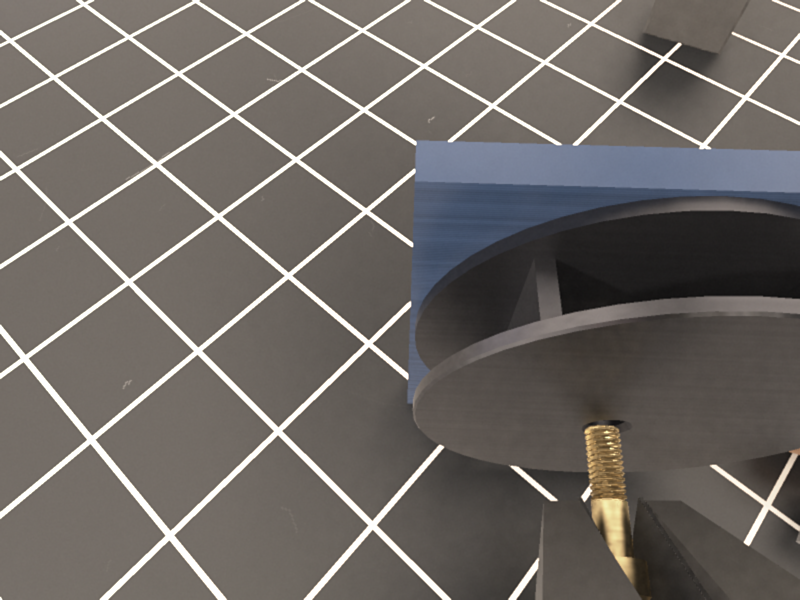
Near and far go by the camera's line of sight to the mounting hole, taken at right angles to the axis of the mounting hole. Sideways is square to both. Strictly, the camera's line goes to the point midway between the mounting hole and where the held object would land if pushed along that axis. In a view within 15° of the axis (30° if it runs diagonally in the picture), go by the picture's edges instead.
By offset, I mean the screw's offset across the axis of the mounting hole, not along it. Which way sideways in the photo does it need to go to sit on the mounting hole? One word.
right
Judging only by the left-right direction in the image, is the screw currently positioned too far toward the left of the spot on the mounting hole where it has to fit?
Yes
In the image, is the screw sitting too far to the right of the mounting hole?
No
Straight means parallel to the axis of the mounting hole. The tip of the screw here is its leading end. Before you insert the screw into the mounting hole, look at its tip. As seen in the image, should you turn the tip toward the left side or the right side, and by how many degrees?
The left side, 2 degrees
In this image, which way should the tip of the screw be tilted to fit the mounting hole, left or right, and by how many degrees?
Left, 2 degrees
